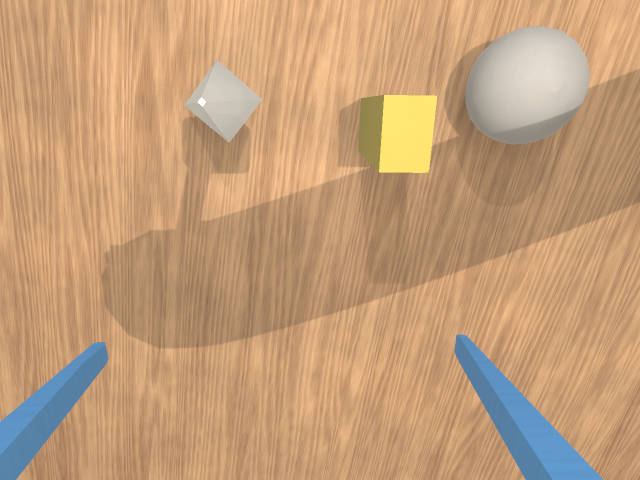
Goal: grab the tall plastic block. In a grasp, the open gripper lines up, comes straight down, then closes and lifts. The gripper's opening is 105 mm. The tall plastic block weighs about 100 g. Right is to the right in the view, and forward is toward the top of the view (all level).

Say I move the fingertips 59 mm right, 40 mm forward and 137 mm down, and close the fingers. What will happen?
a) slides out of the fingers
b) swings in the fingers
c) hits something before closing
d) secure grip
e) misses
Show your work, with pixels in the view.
Open fingertips: (307, 157) and (479, 155)
Their height above the table: 78 mm
Way in: clear.
The fingers overlap it by 22 mm from their tips.
Width at the pads: 27 mm
Once gripped, the pads press on it head-on.
Weight: about 100 g
Center of mass: (389, 129), 14 mm horizontally from the middle of where it's gripped
The pads can hold that.
Answer: d

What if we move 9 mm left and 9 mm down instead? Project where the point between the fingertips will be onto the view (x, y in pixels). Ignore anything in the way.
(254, 330)

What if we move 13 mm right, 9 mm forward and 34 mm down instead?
(323, 273)

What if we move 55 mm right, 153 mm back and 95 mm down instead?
(382, 457)

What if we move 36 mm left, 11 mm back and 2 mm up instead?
(163, 381)

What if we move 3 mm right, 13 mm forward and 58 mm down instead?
(297, 240)

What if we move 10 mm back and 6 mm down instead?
(285, 361)

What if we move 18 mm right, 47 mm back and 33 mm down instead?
(334, 393)
